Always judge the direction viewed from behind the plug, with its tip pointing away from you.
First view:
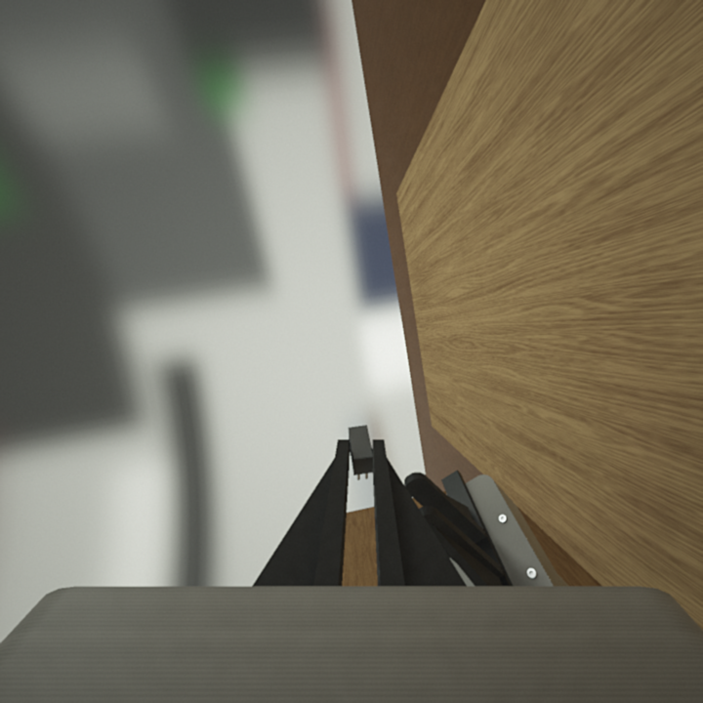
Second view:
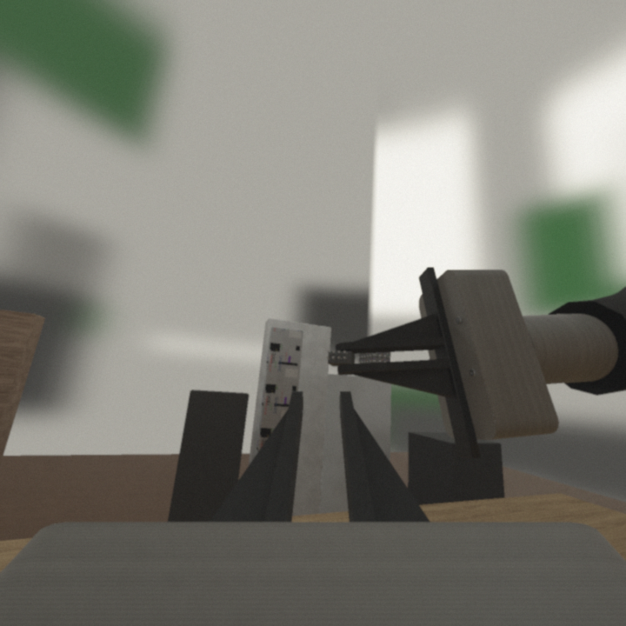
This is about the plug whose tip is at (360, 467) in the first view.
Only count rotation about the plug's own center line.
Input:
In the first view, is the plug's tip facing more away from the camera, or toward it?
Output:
away

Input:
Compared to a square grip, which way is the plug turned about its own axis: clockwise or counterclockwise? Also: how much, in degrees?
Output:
counterclockwise, 9°
